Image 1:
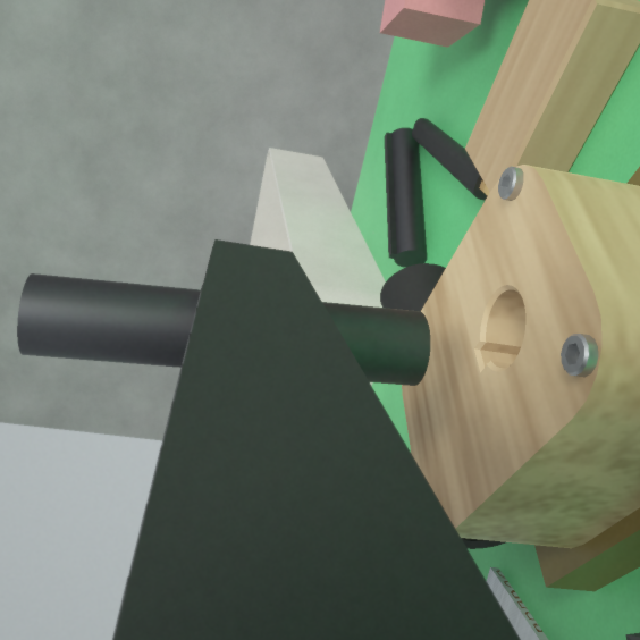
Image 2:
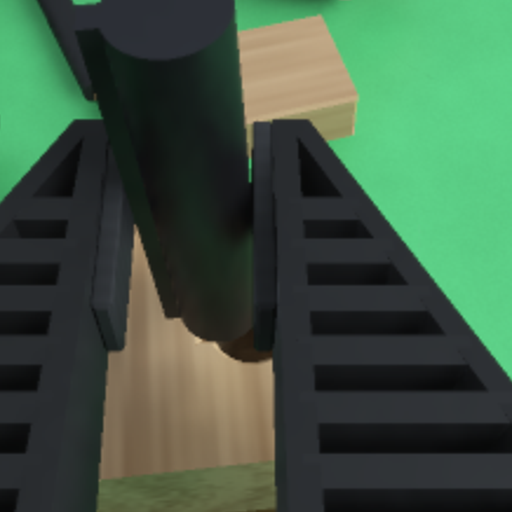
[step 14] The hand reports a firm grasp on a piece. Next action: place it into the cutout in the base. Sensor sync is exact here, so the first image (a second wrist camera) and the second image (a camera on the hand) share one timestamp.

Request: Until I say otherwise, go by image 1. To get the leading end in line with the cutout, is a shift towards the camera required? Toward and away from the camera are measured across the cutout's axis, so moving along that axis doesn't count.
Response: yes

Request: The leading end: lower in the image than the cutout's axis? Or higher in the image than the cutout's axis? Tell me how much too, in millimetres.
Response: lower, 5.0 mm

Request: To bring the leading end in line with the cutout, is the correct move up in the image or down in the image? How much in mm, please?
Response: up, 5.0 mm

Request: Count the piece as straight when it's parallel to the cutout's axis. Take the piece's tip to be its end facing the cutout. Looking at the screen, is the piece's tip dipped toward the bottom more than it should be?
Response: No

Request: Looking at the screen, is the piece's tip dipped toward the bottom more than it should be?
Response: No
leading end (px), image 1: x=415, y=348
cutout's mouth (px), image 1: x=501, y=328
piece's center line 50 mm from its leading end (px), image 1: x=86, y=319
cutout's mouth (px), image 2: x=251, y=323
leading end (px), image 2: x=219, y=303
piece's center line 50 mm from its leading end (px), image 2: x=177, y=70
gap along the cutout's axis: 13.0 mm
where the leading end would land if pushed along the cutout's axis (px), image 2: x=224, y=343
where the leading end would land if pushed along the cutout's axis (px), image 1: x=492, y=359

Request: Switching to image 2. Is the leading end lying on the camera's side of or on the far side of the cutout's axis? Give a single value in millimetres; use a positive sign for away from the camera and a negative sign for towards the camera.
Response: -2.9

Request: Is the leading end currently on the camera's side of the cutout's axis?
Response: yes
